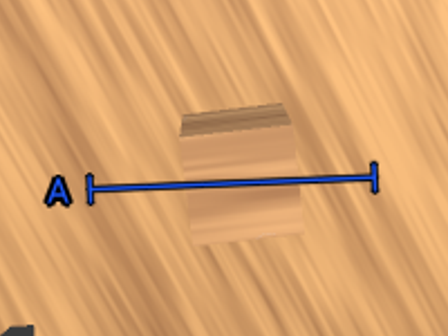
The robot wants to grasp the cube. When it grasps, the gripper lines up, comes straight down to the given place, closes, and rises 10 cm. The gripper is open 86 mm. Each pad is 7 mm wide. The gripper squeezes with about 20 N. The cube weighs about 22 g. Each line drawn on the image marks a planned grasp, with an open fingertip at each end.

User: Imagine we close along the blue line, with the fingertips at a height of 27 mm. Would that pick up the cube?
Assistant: Yes.
